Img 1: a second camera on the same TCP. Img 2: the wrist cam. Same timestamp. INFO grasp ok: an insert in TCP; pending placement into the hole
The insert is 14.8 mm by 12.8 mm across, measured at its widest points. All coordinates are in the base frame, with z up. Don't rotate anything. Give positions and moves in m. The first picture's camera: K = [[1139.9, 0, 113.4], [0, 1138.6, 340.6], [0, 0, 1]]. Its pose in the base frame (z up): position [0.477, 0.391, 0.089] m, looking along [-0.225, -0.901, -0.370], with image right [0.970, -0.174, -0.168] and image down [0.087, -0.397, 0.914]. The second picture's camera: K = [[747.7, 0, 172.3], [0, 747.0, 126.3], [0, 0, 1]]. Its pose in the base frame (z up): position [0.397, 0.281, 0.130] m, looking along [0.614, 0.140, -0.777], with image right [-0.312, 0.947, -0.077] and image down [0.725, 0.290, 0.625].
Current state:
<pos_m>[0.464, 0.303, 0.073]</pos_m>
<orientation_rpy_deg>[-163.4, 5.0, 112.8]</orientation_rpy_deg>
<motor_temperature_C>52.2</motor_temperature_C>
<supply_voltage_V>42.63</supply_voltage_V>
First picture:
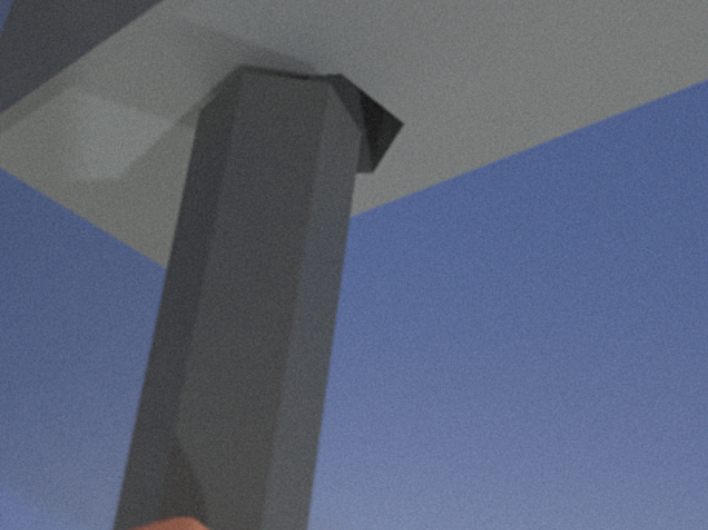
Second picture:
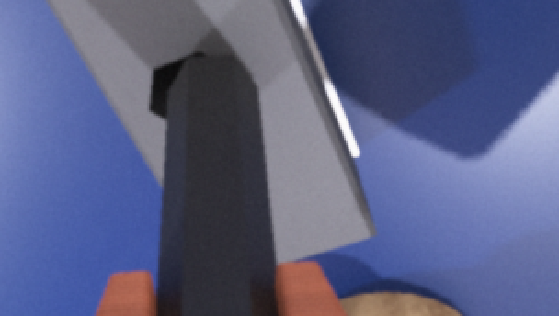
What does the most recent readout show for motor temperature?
52.2 C
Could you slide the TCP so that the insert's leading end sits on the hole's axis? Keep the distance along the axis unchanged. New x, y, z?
[0.467, 0.301, 0.073]
